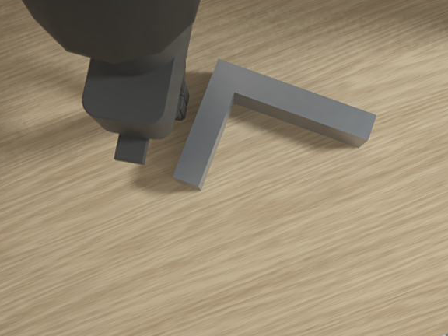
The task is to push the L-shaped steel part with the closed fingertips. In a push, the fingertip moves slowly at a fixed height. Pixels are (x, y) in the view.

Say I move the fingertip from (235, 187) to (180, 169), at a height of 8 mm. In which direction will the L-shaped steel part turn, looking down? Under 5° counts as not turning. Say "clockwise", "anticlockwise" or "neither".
clockwise
